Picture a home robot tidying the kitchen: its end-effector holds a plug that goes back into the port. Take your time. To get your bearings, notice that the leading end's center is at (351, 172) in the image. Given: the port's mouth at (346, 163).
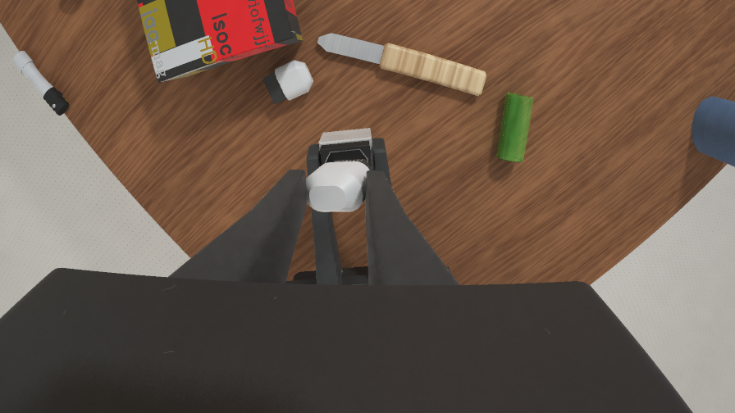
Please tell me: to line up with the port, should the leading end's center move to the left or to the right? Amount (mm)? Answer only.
Left, 3.2 mm

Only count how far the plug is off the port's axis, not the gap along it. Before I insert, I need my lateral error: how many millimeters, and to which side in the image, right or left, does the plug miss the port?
3.2 mm, right

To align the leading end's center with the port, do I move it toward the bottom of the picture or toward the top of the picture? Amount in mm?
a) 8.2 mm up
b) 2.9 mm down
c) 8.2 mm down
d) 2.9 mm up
b

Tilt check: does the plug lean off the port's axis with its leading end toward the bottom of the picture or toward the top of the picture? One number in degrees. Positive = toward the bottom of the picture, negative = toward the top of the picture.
-3

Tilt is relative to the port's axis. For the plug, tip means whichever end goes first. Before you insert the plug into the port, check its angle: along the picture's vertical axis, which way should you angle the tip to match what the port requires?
Down

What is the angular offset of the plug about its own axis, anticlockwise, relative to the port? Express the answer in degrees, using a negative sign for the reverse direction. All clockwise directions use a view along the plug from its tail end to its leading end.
2
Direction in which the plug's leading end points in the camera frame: [0.27, -0.39, 0.88]
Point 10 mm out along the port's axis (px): (345, 168)
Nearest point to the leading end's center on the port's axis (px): (344, 178)
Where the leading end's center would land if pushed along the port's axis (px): (352, 158)
